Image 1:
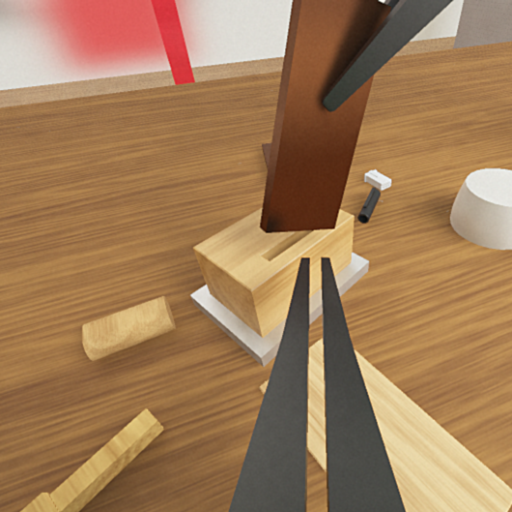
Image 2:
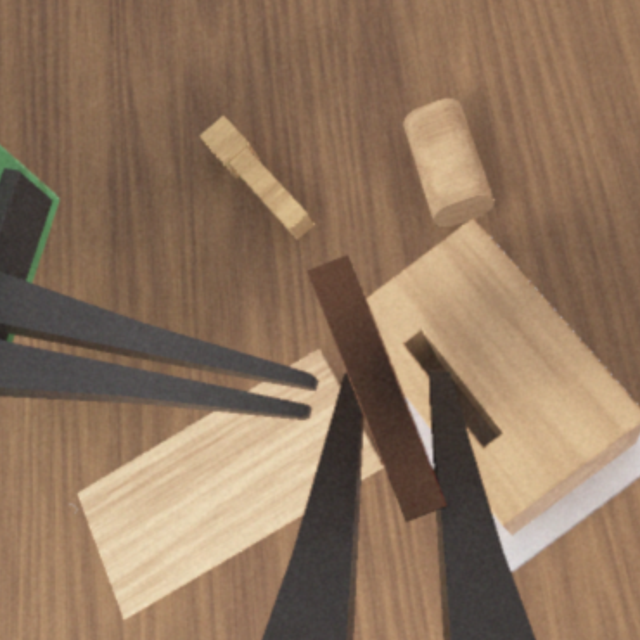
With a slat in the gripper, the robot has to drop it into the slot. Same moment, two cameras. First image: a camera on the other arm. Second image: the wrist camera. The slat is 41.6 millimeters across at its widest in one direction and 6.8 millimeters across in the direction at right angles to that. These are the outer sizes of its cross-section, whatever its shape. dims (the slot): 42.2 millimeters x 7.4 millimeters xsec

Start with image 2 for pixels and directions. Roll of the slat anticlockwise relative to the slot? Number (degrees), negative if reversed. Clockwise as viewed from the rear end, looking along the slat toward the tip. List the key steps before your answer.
Across its tip, its midline runs from (359, 312) to (412, 447)
Matched to the slot, that would run from (342, 321) to (429, 438)
So it's rolled about 15° clockwise
Final answer: -15

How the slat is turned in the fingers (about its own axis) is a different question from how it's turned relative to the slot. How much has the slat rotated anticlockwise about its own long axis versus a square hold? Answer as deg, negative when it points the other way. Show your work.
Across its tip, its midline runs from (359, 312) to (412, 447)
Square in the fingers, that would run from (385, 307) to (386, 452)
So it's rolled about 21° anticlockwise
Final answer: 21

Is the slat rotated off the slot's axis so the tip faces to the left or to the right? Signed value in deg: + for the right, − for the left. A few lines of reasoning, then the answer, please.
Tip at (386, 380)
50 mm back along its center line: (382, 383)
If it were straight, that would be at (335, 319)
The difference has a component of 44.9 px to the right
At about 4.38 px/mm, that's 44.9 / 4.38 = 10.3 mm
Its rear end leans asin(10.3 / 50) = 12° that way, so its tip points to the left
Final answer: -12

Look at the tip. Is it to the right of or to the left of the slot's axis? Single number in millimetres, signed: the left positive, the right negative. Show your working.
Tip at (386, 380), slot at (451, 386)
Gap along the axis ≈ 19.3 mm
Pushed straight in, it lands at (400, 396)
Its miss has a component of 51.3 px to the left
Scale that way ≈ 3.2 px/mm
Offset = 51.3 / 3.2 = 16.0 mm
Final answer: 16.0

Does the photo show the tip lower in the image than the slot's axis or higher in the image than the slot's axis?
lower

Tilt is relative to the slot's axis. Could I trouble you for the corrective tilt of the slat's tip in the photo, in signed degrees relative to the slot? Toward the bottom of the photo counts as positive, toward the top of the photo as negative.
+17°

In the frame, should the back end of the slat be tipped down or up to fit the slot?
up
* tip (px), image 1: (299, 228)
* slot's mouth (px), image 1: (292, 239)
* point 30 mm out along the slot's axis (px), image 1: (287, 194)
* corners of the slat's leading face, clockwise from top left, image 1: (259, 227), (327, 224), (334, 229), (265, 233)
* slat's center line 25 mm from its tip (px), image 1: (308, 180)
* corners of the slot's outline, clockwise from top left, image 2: (402, 343), (421, 328), (503, 432), (483, 447)
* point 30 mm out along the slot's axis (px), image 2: (435, 357)
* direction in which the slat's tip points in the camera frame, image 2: [0.00, -0.01, 1.00]
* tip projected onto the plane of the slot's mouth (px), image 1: (301, 256)
